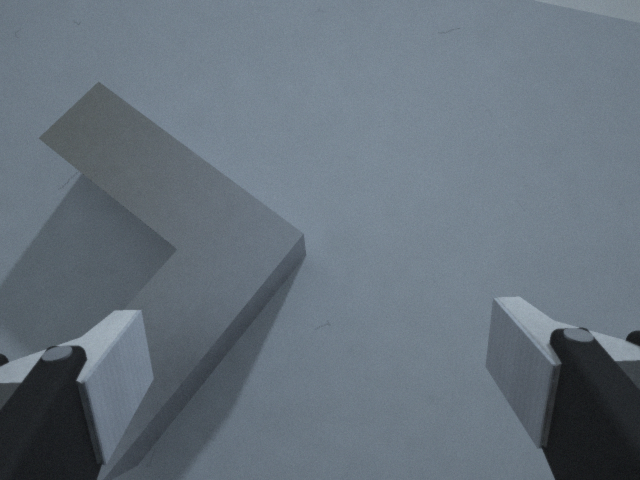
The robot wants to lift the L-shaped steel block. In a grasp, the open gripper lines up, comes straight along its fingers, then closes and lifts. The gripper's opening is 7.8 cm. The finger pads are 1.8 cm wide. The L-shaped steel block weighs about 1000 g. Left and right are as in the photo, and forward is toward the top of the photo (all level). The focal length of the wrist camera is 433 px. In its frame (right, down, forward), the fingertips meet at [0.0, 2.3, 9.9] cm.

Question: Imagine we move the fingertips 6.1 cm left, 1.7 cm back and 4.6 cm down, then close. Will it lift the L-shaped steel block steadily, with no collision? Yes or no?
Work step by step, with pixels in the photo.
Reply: Open fingertips: [5, 405] and [249, 396]
Their height above the table: 1.5 cm
Way in: clear.
The fingers overlap it by 2.2 cm from their tips.
Width at the pads: 4.5 cm
Once gripped, the pads press on it about 15° from head-on.
Weight: about 1000 g
Center of mass: [171, 261]
That's more twist than the pads can resist.
Answer: No

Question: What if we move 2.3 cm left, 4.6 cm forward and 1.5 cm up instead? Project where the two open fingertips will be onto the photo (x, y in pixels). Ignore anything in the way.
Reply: [41, 133] and [388, 122]
